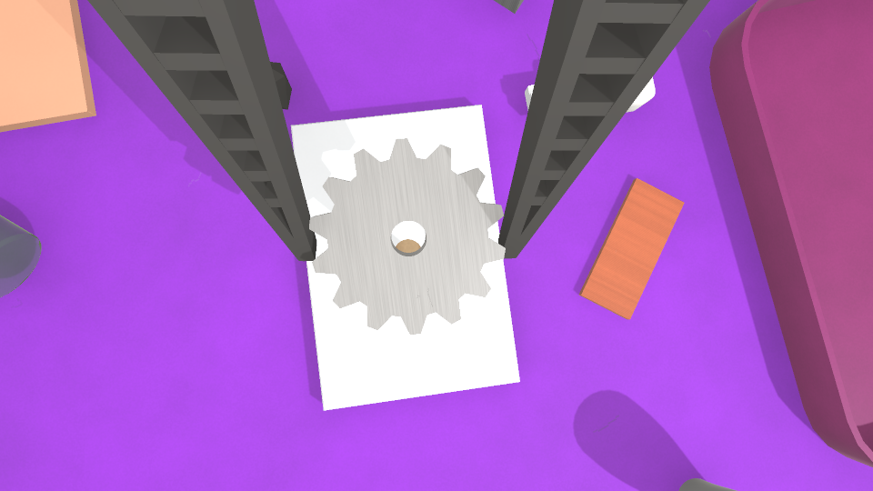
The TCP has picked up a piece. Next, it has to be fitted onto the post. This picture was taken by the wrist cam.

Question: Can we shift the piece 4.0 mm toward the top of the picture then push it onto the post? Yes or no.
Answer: No. That move goes the wrong way. Swing the piece's top 10.8 deg toward the top of the picture, pivoting on its leading end. Shift the piece 4.0 mm toward the bottom of the picture. Then guide it straight on.
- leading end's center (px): (408, 235)
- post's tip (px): (408, 253)
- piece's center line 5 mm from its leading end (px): (408, 237)
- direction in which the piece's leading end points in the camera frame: [-0.07, -0.12, 0.99]
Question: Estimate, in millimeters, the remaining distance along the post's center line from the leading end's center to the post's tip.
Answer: Can't tell exactly when looking along the axis: probably 4 to 21 mm. A look from the side would help.
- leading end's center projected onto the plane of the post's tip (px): (408, 239)
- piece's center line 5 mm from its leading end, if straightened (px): (408, 234)
